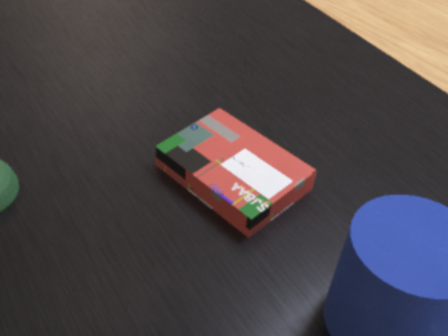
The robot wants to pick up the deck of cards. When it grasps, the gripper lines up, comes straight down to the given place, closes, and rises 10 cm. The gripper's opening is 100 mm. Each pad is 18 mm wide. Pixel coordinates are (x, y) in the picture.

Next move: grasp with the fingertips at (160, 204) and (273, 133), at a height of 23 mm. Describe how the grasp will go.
The fingers miss it, and close on air.
